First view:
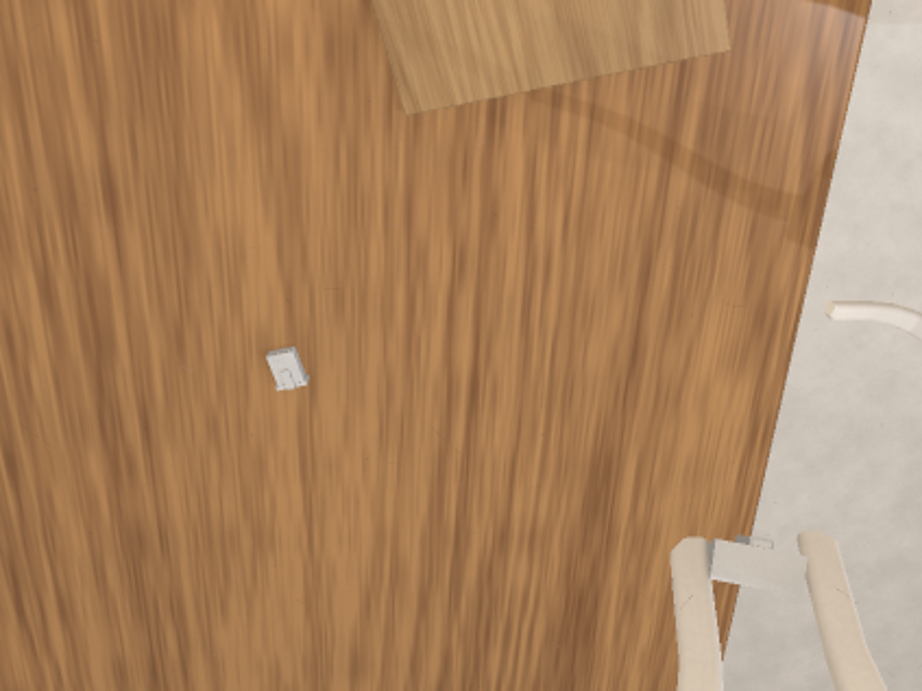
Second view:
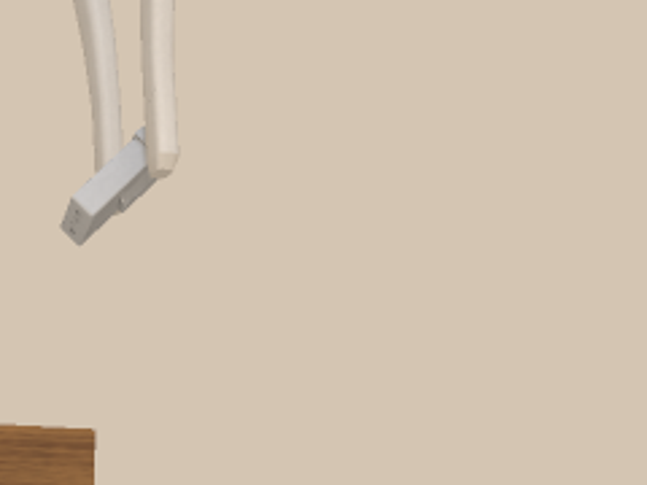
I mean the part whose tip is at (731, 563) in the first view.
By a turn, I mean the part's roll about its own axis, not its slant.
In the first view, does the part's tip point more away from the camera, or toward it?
Away

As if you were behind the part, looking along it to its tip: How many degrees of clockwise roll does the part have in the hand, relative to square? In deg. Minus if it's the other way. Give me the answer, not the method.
13
